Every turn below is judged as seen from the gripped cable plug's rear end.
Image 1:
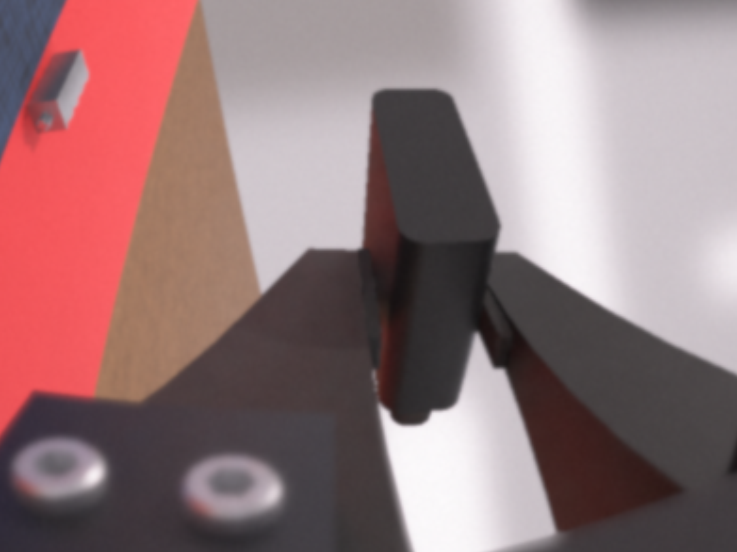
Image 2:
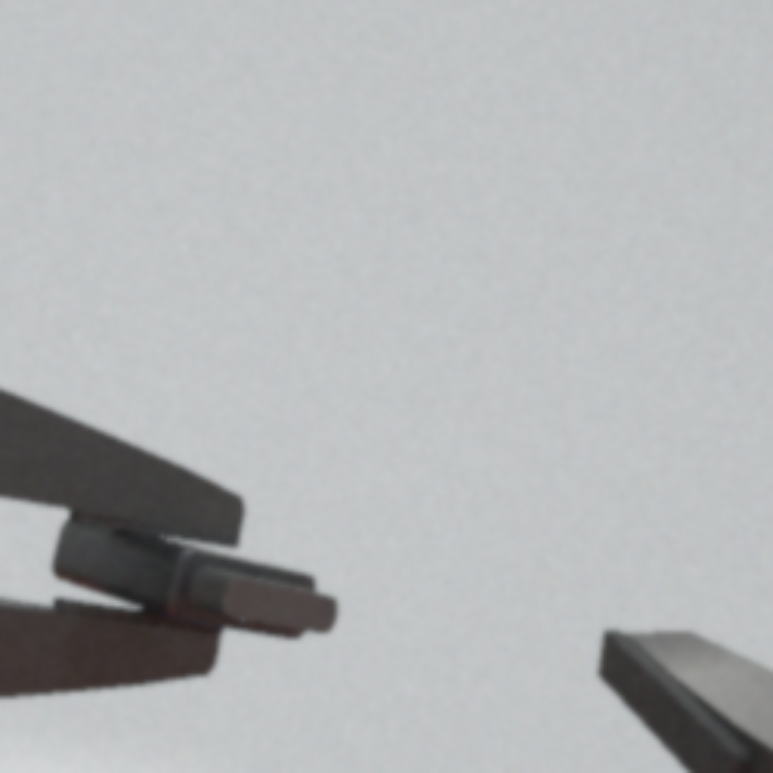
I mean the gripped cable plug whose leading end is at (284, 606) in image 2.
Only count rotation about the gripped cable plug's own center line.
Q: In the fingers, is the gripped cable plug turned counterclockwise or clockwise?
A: Counterclockwise
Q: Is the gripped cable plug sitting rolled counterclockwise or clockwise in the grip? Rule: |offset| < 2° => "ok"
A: Counterclockwise
